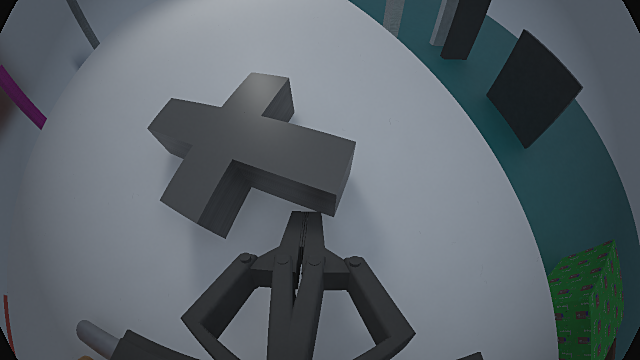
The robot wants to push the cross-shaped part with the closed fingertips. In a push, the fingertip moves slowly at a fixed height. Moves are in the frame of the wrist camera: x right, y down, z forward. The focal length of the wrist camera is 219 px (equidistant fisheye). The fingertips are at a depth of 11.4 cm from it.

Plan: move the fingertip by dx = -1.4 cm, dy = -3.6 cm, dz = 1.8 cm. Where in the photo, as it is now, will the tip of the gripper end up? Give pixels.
[285, 156]

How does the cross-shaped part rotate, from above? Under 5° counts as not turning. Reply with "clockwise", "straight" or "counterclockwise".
counterclockwise
